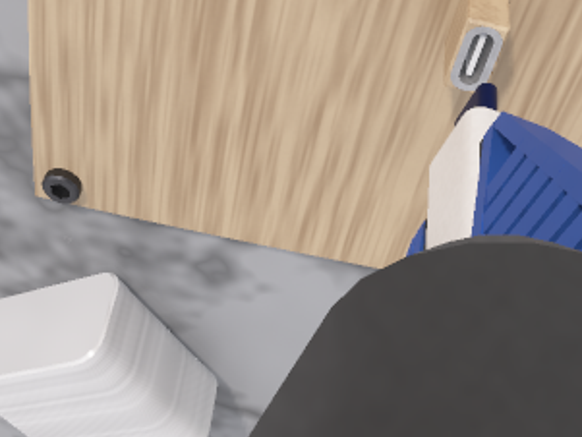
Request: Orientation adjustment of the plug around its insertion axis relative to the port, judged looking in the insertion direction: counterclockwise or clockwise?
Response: counterclockwise
